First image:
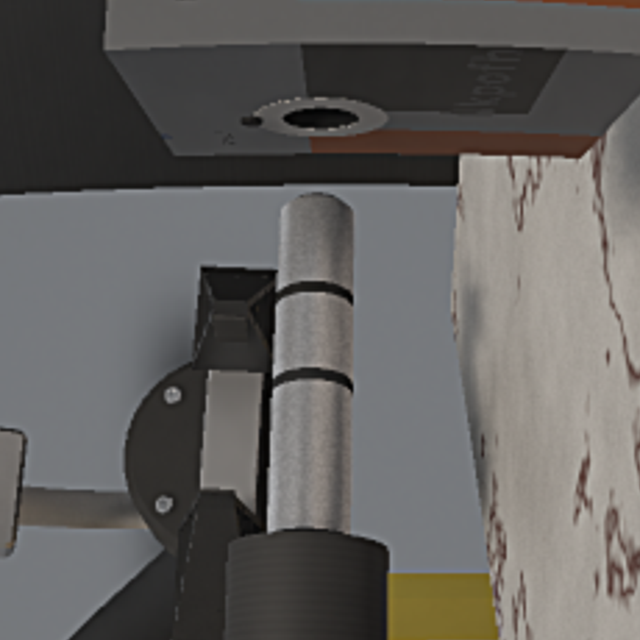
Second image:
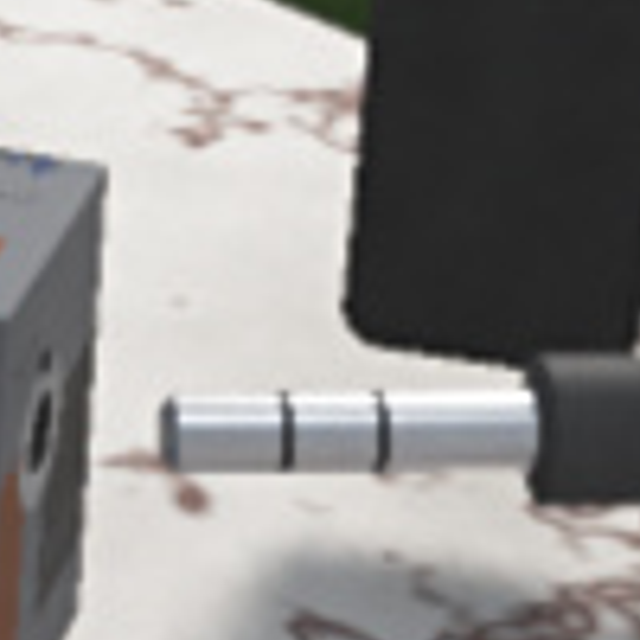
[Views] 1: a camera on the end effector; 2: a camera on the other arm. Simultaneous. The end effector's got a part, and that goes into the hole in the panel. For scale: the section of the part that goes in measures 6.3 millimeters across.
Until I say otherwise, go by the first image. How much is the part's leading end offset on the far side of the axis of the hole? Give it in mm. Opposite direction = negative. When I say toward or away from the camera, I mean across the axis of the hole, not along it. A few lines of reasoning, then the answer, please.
The first image: leading end at (317, 206), hole at (320, 118)
The second image: leading end at (161, 432), hole at (40, 433)
Let g be the gap along the axis, d the offset away from the first image's camera, and s the offset to the right in the first image
s ≈ -0.3 mm
In the first image it looks 7.6 mm out along the axis: 0.96 g + 0.29 d = 7.6
In the second image it looks 9.3 mm out along the axis: 0.98 g - 0.18 d + 0.09 s = 9.3
Solving: g = 8.9 mm, d = -3.3 mm
Answer: -3.3
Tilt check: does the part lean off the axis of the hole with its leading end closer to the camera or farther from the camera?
Farther
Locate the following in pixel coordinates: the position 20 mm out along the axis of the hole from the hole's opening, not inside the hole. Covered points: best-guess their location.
(320, 336)
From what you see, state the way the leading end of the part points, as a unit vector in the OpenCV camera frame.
[0.01, -0.95, 0.32]
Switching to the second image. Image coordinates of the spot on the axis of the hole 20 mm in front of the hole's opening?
(292, 477)
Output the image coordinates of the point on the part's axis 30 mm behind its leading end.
(537, 430)
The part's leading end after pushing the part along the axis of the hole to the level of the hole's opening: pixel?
(50, 413)
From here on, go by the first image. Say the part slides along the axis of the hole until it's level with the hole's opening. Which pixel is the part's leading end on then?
(318, 107)
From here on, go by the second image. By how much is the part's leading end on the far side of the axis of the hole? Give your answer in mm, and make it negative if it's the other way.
2.8
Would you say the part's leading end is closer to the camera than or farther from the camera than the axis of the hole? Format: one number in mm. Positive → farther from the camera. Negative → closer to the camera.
2.8
